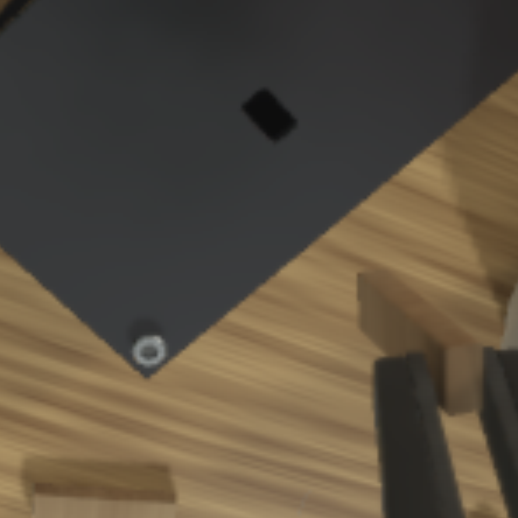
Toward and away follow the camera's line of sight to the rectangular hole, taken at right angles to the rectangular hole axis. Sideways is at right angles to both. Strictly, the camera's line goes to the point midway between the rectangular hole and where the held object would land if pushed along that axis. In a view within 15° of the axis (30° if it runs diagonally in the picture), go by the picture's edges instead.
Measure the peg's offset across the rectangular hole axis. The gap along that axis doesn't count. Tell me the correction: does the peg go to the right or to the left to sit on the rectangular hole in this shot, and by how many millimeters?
To the left, 2.1 millimeters
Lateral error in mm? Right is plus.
2.1 mm
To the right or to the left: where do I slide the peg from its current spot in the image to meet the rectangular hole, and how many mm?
To the left, 2.1 mm
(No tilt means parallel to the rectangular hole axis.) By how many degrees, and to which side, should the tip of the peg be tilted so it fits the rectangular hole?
9.6° to the right
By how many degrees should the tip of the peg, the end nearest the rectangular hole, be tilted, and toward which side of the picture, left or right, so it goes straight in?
9.6° to the right
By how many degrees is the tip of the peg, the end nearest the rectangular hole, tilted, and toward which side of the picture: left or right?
9.6° to the left
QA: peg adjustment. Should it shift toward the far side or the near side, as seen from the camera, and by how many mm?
Near side, 6.9 mm
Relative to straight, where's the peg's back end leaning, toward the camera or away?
It's leaning toward the camera.
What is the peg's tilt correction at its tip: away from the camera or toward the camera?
The tip needs 7.4° toward the camera.
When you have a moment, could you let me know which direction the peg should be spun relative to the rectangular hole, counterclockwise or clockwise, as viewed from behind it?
Counterclockwise
